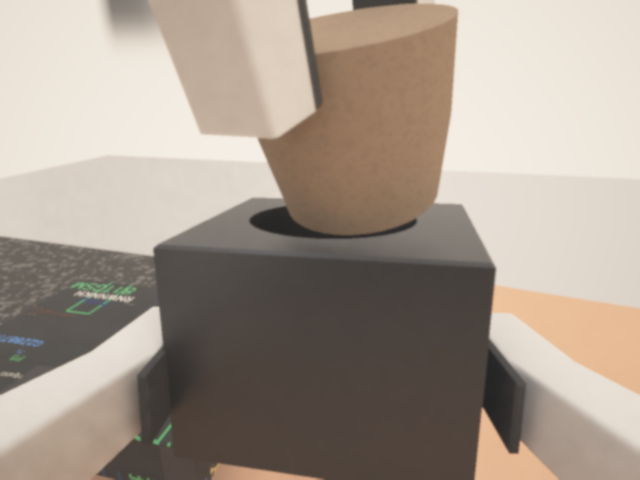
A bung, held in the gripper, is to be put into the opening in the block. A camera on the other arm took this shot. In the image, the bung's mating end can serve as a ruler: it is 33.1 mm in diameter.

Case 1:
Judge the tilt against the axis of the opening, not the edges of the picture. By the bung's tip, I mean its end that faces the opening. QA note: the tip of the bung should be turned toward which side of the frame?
Left
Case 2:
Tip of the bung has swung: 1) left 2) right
2
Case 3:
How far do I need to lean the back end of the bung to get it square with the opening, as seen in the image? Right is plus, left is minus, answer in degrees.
8°
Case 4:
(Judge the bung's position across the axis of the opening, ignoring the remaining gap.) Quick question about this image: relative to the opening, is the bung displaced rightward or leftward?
It's displaced rightward.
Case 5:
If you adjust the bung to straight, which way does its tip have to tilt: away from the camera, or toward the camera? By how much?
Toward the camera, 18 degrees
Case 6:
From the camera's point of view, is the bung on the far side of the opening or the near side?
The near side
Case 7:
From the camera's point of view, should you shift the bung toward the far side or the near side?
The far side
